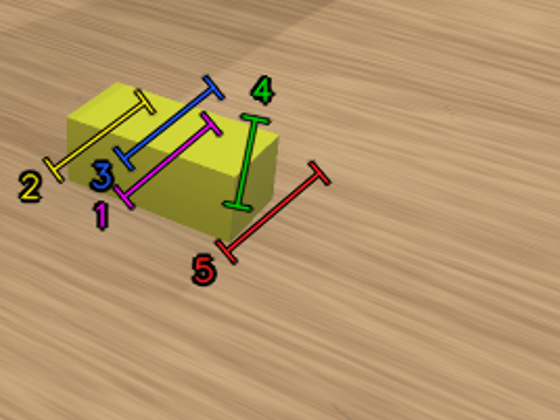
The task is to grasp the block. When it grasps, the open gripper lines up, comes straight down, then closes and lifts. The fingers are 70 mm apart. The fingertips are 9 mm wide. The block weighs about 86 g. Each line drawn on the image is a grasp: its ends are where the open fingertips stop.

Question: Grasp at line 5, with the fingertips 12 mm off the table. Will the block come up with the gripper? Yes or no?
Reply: No
